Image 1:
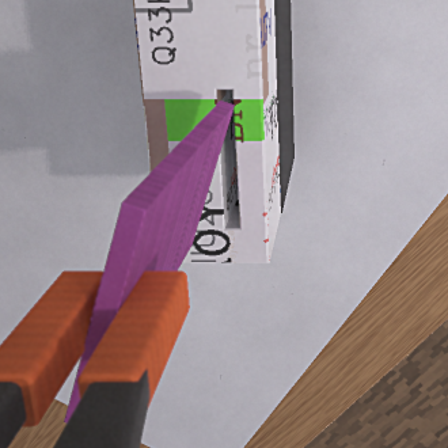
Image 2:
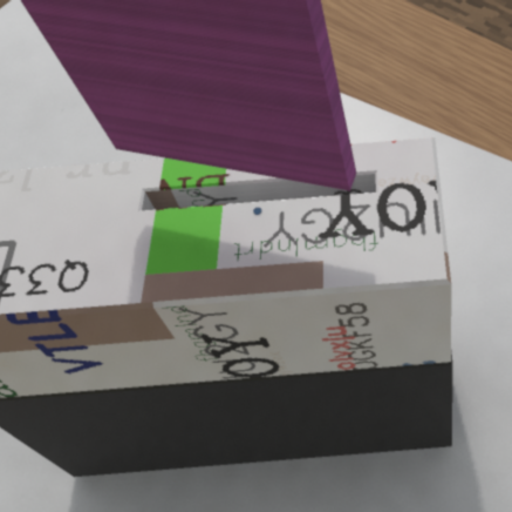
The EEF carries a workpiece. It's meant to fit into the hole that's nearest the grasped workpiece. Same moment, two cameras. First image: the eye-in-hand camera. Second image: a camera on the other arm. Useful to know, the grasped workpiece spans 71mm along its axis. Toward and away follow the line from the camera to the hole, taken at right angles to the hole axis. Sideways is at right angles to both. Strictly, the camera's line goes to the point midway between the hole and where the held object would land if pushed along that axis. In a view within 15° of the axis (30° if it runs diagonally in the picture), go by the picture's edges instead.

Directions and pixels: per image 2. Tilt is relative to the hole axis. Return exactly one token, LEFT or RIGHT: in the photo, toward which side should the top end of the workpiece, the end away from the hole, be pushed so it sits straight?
RIGHT
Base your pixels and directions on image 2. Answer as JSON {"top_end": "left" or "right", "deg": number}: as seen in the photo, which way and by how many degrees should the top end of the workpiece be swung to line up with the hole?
{"top_end": "right", "deg": 2}
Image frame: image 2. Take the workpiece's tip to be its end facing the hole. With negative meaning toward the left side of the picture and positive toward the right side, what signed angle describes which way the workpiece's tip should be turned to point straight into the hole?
-2°
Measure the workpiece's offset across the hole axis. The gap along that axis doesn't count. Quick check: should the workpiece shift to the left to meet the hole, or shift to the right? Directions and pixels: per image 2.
It should shift to the right.
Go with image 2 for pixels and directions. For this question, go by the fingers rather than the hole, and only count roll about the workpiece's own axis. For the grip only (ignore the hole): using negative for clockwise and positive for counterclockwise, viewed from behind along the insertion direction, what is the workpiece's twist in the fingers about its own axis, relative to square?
-19°
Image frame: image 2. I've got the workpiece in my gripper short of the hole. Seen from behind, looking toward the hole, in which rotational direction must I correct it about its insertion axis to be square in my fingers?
Counter-clockwise
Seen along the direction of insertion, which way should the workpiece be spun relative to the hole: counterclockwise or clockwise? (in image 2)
It should be spun counterclockwise.
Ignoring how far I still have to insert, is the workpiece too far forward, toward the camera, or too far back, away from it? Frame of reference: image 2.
It's too far forward.
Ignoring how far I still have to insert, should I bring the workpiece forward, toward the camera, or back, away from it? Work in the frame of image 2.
I should bring it back.
